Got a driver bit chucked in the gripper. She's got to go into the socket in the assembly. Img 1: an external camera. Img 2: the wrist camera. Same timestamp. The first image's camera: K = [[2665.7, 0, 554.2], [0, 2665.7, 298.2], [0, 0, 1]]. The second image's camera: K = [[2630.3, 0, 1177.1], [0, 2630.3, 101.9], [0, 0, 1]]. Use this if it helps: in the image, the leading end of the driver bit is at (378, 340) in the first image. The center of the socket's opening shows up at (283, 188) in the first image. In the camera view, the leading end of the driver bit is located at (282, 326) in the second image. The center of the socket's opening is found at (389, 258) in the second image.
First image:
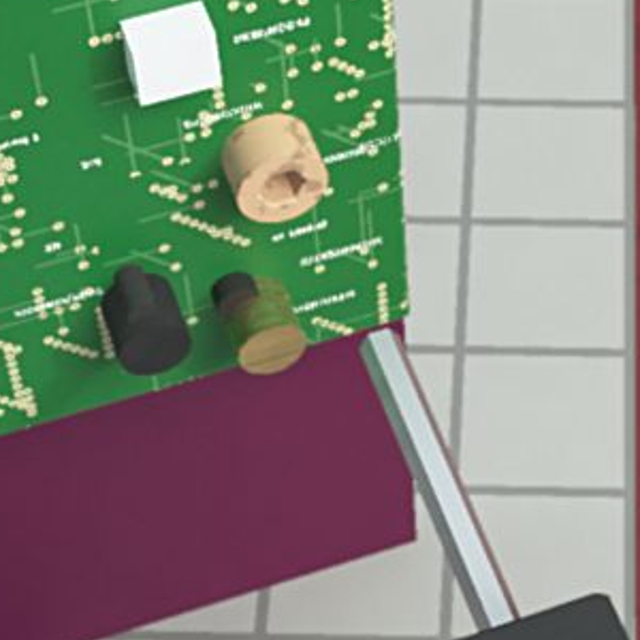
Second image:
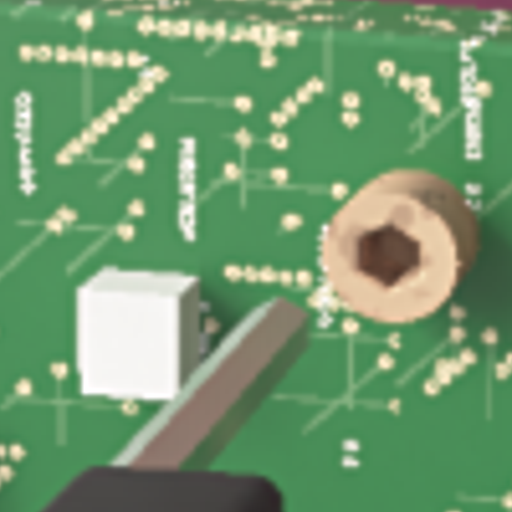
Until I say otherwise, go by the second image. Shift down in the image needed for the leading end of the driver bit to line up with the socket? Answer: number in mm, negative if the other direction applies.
2.7

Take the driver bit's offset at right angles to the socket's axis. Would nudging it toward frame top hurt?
Yes

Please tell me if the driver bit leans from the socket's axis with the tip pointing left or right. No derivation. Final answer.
left
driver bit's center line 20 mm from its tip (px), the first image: (451, 510)
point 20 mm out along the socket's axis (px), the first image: (347, 339)
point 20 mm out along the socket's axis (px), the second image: (292, 360)
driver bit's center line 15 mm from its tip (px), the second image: (201, 419)
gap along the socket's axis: 21.3 mm
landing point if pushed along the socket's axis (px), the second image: (387, 221)
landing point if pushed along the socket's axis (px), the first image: (308, 180)

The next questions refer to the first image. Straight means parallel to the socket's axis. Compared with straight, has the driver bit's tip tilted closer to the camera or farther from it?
Closer to the camera.

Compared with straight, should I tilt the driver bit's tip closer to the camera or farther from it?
Farther from the camera.
